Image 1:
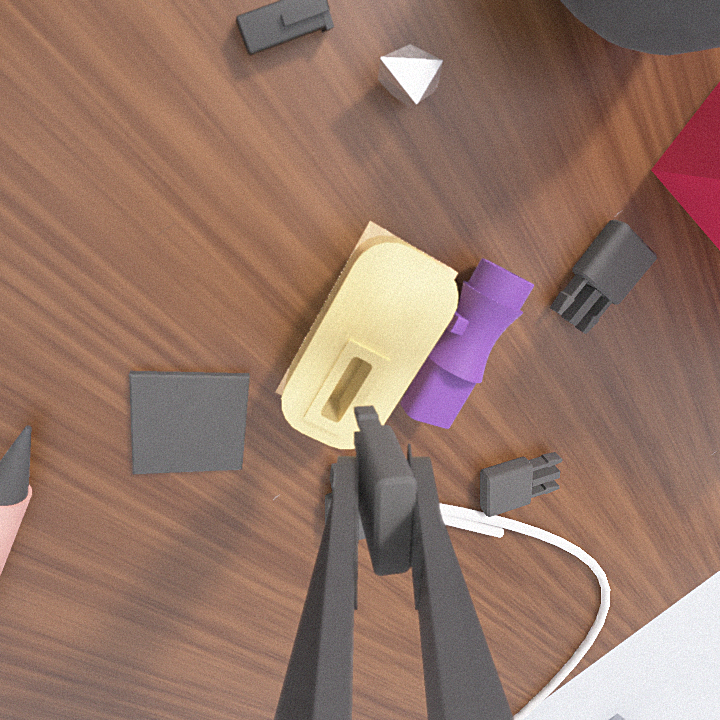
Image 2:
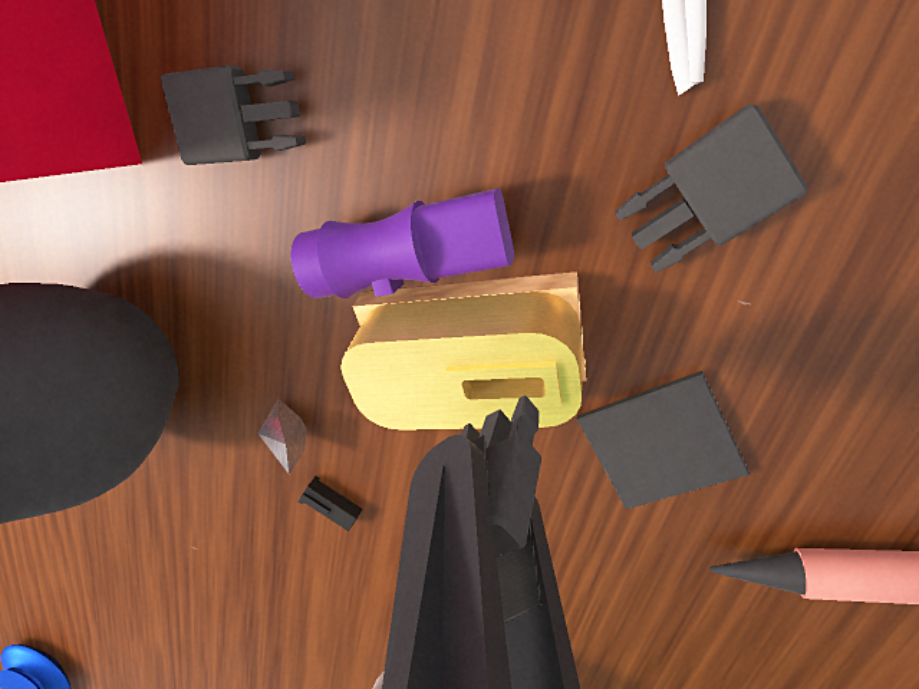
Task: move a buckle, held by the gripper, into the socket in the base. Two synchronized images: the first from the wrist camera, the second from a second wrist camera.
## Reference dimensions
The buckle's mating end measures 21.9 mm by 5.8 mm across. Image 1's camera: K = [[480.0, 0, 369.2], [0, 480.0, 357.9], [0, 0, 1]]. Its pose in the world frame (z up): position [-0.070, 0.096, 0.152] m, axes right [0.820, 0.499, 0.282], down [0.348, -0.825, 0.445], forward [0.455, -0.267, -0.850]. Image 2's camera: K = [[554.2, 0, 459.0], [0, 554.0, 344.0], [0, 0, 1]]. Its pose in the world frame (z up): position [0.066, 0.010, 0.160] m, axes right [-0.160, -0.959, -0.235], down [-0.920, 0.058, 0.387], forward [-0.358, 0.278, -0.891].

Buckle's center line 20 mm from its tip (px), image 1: [377, 476]
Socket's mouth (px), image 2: [503, 388]
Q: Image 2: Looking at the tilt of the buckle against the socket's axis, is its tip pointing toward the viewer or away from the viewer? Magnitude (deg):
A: Away, 5°
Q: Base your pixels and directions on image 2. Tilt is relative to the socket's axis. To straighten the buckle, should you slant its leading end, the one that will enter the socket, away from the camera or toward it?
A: toward
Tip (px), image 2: [500, 419]
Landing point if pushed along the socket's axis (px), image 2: [509, 369]
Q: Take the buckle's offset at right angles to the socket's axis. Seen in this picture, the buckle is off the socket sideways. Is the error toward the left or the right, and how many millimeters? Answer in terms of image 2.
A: Toward the right, 0.8 mm
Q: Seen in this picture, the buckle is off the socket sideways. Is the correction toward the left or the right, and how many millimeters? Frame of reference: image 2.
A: Toward the left, 0.8 mm
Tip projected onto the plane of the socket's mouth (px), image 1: [360, 407]
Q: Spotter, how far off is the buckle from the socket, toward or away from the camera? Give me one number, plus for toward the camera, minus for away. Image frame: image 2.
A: +7.5 mm
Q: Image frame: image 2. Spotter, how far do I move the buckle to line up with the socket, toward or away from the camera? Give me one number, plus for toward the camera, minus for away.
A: -7.5 mm
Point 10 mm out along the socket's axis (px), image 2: [498, 413]
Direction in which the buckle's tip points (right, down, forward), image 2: [0.25, -0.52, 0.82]
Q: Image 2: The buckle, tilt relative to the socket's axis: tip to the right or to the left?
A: Right
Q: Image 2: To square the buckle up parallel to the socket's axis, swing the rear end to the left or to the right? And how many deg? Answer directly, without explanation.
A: Right, 4°
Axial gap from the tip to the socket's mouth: 19.2 mm
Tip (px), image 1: [363, 436]
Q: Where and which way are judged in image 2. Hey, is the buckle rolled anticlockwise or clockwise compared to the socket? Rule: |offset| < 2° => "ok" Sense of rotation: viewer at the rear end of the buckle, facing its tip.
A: Anticlockwise
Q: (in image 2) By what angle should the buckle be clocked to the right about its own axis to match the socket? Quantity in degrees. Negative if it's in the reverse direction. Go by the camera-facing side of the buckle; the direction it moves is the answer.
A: 29
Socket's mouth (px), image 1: [346, 390]
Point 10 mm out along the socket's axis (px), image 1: [346, 403]
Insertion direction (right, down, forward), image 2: [0.19, -0.61, 0.77]
